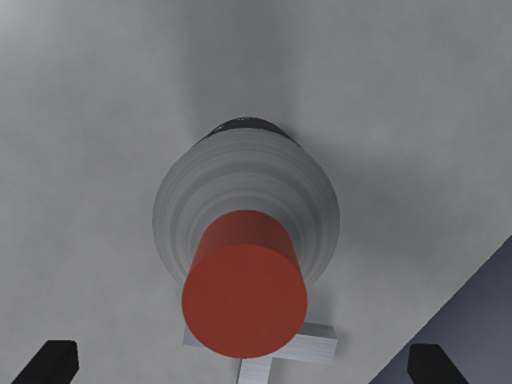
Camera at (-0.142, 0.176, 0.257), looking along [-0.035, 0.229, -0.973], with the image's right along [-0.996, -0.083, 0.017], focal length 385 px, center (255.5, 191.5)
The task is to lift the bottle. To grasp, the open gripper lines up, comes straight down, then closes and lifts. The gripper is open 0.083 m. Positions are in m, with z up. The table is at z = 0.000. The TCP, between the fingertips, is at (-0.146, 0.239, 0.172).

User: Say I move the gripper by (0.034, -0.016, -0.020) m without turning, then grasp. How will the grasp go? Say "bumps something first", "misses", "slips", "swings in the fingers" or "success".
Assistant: bumps something first

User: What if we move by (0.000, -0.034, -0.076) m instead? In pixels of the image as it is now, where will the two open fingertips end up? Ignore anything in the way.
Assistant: (154, 168) and (350, 171)

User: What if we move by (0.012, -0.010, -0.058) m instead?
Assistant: (111, 234) and (324, 237)

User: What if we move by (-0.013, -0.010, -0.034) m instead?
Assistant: (161, 265) and (408, 269)

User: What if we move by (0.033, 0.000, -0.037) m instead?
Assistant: (26, 279) and (269, 282)

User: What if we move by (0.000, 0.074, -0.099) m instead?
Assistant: (160, 355) and (312, 357)
